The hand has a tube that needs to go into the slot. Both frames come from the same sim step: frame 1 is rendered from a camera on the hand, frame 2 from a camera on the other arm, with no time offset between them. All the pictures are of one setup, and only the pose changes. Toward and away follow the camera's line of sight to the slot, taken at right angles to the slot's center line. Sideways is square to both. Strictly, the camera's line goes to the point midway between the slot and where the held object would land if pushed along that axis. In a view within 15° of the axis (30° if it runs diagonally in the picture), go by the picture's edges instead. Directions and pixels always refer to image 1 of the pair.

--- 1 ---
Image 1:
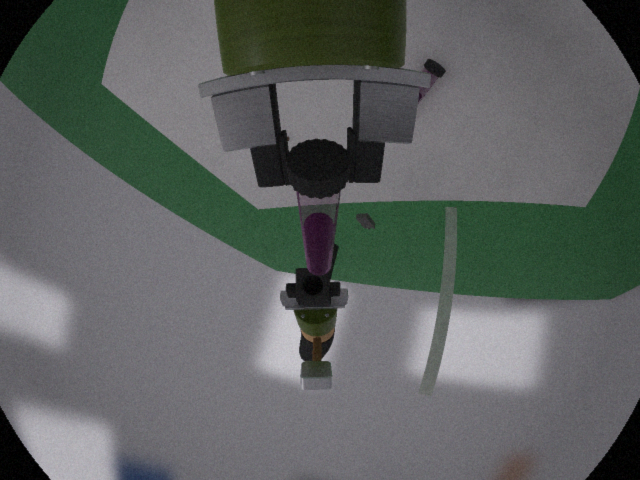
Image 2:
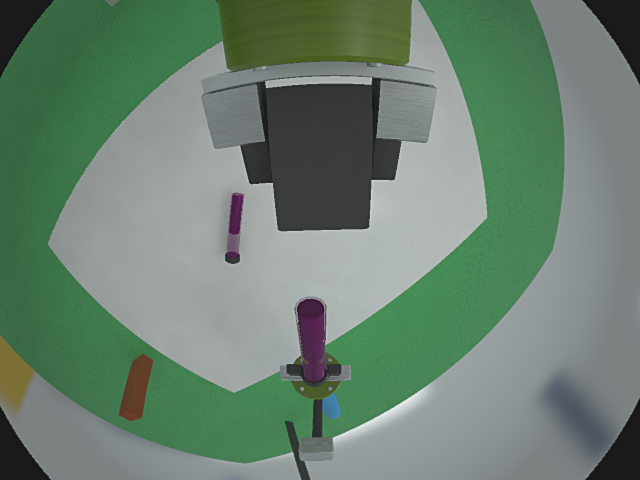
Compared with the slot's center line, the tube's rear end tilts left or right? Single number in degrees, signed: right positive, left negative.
+1
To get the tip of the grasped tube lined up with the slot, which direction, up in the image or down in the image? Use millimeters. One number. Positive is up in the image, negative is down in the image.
-6.3
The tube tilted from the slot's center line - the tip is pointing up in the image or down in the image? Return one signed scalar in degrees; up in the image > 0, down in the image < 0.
-6
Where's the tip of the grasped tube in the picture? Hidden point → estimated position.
x=318, y=264
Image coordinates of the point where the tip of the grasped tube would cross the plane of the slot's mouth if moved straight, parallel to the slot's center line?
x=320, y=279

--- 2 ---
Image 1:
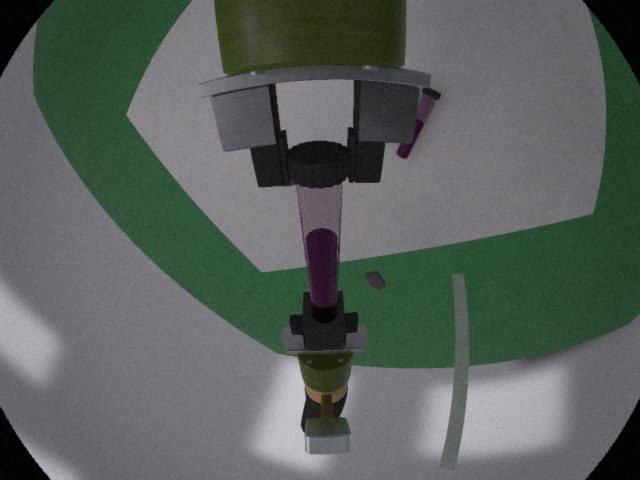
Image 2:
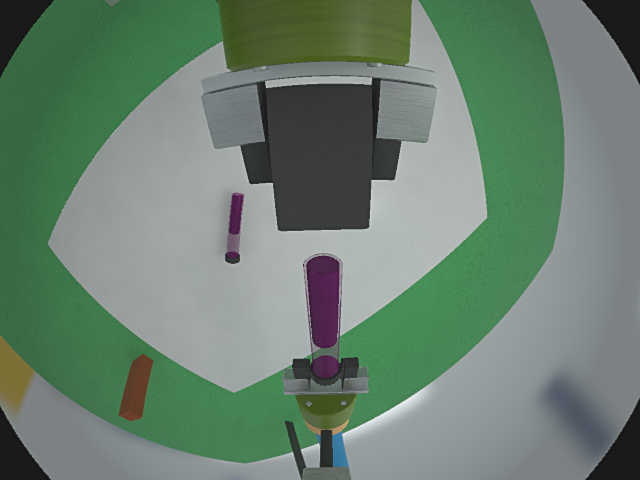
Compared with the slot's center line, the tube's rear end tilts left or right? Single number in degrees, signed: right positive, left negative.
0
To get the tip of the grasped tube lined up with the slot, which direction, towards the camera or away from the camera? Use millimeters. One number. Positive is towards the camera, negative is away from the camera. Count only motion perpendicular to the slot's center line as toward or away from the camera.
0.0
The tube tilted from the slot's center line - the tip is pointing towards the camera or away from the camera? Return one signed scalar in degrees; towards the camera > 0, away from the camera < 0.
0
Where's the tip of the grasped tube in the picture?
x=323, y=296
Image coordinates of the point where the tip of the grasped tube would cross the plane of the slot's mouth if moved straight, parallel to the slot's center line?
x=324, y=310

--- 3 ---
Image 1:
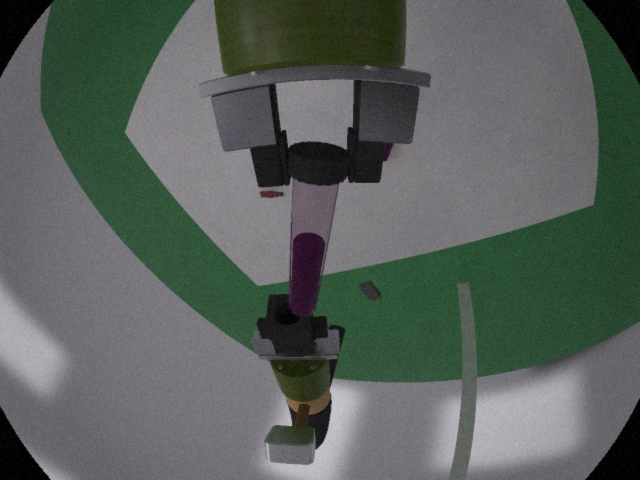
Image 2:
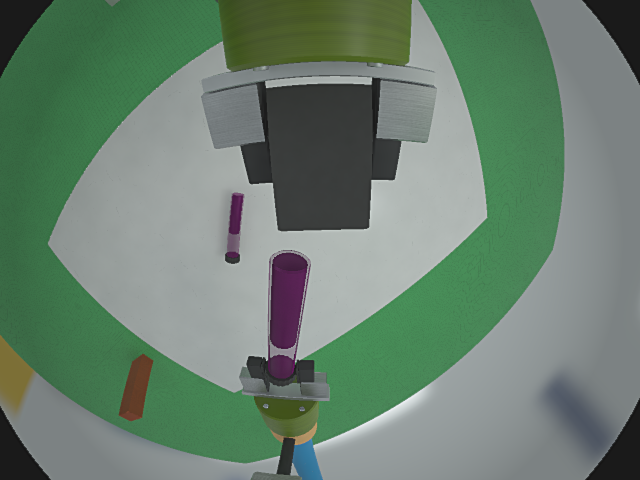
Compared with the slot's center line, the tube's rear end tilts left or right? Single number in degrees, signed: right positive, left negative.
+10
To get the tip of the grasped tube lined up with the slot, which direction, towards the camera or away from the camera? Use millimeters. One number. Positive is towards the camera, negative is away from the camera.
-11.0
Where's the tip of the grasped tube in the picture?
x=302, y=305
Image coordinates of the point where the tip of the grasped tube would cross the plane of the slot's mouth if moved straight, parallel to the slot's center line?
x=305, y=317

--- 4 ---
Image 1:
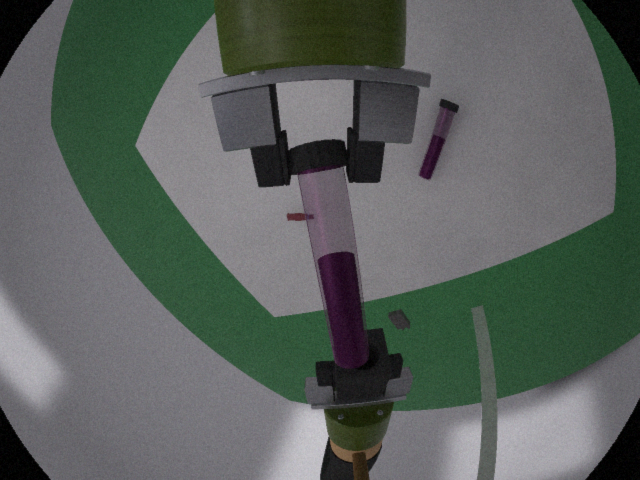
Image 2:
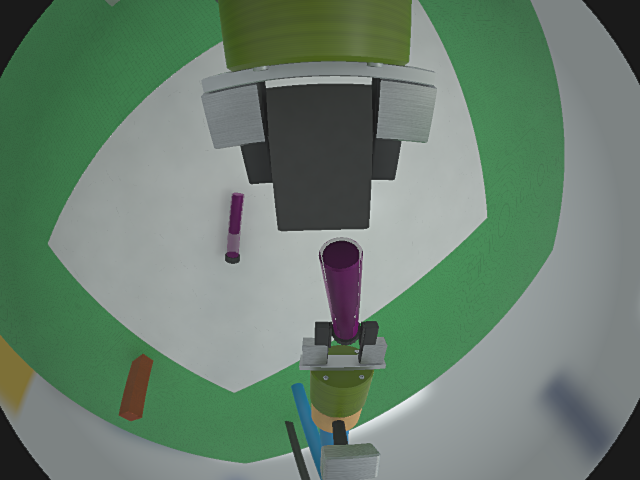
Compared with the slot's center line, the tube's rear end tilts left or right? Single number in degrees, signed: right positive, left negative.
-9
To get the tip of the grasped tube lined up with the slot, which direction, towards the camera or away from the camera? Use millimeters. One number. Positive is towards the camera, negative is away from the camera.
-10.7
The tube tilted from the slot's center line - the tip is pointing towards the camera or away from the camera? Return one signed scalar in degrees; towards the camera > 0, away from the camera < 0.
+20
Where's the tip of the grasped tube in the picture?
x=351, y=357
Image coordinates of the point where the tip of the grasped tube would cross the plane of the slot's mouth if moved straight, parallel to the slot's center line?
x=351, y=366

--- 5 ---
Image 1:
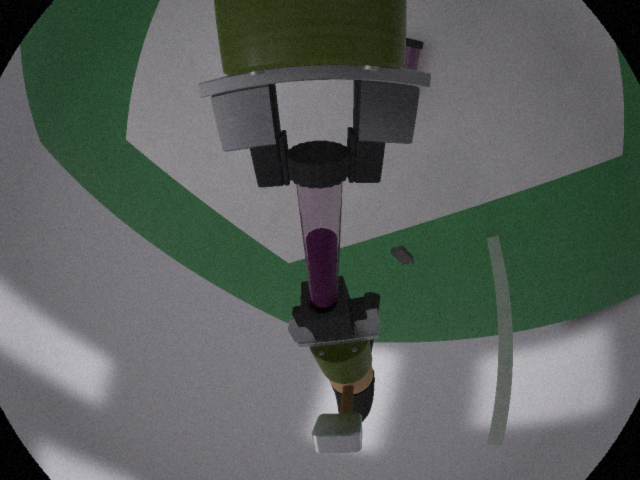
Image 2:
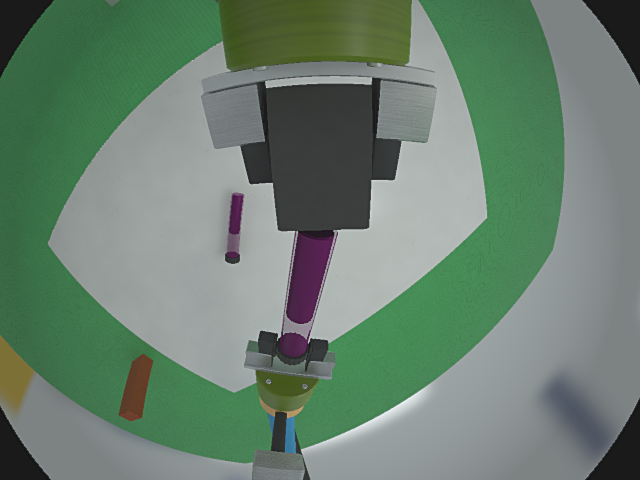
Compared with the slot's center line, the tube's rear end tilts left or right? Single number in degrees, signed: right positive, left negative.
+13
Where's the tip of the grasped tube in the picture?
x=323, y=296
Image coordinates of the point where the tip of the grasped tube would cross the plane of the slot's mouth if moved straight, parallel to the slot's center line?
x=325, y=299
